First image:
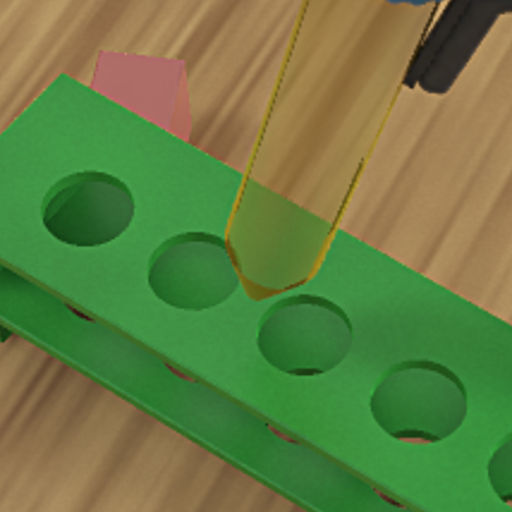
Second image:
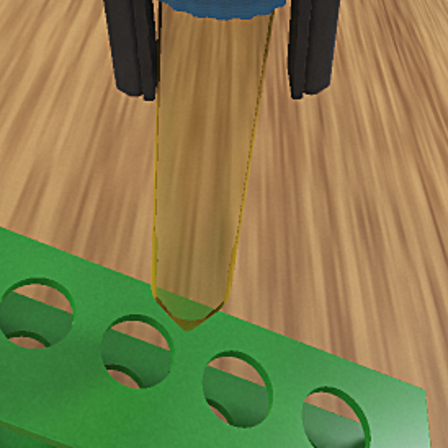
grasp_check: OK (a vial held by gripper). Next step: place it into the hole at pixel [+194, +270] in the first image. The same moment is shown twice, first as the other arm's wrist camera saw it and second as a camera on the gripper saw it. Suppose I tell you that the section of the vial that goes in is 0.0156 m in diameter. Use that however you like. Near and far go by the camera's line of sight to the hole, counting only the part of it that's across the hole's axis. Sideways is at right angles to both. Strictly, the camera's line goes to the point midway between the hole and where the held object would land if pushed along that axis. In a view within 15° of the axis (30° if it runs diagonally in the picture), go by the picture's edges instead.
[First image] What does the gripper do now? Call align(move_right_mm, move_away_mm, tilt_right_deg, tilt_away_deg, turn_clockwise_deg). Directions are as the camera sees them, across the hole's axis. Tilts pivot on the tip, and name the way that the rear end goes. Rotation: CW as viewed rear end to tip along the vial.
align(-9.9, 12.6, -13, 7, 0)
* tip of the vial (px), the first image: [256, 290]
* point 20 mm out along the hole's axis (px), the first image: [185, 194]
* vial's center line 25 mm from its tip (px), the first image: [290, 205]
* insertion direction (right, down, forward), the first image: [-0.02, 0.41, 0.91]
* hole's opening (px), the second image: [238, 387]
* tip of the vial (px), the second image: [187, 322]
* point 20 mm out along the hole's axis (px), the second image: [273, 339]
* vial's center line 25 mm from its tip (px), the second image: [194, 247]
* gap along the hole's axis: 10.4 mm
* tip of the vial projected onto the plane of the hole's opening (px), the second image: [173, 348]
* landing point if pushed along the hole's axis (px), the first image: [258, 327]

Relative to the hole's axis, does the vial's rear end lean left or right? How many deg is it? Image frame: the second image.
left, 12°

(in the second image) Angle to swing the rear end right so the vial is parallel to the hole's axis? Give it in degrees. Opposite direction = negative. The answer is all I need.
12
